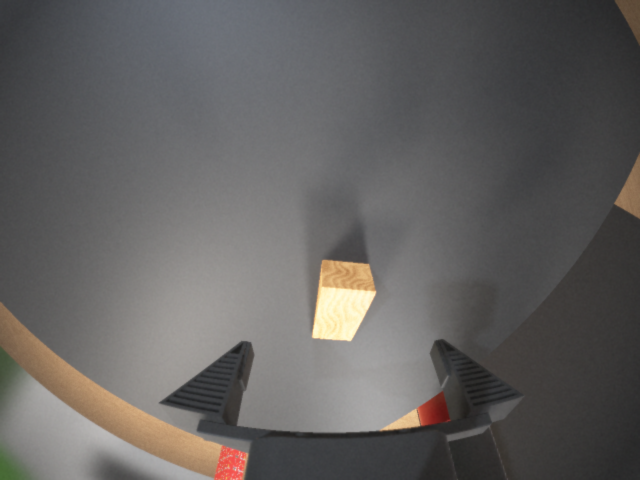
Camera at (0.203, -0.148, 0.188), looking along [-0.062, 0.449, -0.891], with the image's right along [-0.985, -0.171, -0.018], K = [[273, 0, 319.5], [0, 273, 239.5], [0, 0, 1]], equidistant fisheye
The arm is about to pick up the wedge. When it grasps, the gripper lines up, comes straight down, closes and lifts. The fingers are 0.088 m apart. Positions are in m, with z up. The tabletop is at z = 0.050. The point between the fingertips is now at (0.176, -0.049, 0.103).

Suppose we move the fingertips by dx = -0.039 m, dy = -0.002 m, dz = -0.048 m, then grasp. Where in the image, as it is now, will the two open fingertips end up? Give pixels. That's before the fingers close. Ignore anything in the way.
(332, 296) and (461, 292)

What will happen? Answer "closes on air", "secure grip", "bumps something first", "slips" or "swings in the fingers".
bumps something first

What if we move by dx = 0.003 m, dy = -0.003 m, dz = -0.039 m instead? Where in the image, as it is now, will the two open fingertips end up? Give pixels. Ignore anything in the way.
(261, 294) and (410, 294)
